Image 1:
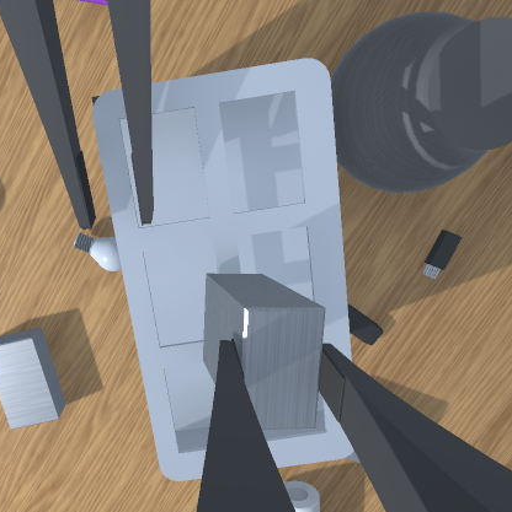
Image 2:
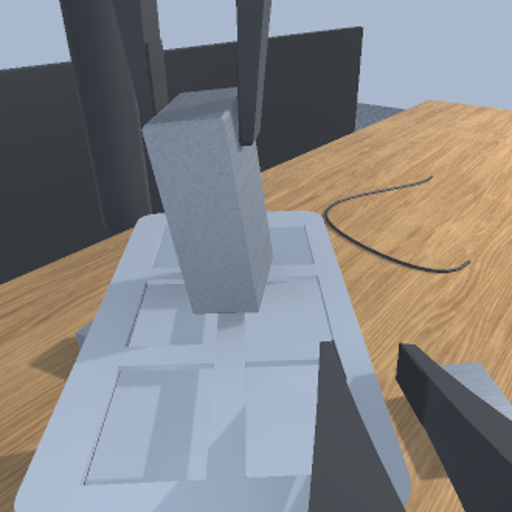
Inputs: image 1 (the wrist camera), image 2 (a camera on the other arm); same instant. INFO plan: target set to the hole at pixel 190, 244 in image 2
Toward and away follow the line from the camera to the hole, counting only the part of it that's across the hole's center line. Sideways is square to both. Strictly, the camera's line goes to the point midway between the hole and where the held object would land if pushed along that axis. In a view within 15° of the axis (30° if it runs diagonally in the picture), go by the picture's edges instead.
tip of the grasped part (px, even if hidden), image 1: [231, 317]
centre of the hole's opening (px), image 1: [290, 394]
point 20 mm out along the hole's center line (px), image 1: [300, 417]
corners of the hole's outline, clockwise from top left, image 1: [251, 355], [318, 345], [326, 432], [262, 441]
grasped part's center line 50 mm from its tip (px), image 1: [267, 355]
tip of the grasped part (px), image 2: [236, 284]
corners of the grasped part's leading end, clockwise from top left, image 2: [218, 261], [270, 259], [257, 312], [196, 314]
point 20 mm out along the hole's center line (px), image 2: [186, 200]
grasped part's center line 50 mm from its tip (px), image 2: [208, 152]
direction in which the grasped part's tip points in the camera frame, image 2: [0.12, 0.81, 0.57]
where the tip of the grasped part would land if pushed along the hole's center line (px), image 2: [236, 290]
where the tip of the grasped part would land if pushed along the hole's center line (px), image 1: [231, 315]
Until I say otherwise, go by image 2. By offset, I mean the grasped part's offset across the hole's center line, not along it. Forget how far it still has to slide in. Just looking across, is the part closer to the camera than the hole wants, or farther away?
closer
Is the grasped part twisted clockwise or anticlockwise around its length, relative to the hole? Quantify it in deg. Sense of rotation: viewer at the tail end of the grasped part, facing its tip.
clockwise, 11 deg
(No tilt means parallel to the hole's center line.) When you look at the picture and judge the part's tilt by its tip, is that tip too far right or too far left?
The tip is too far right.
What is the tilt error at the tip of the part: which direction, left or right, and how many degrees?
Right, 8°
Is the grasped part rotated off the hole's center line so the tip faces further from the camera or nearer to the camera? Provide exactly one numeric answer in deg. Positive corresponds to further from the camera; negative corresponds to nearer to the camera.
+1
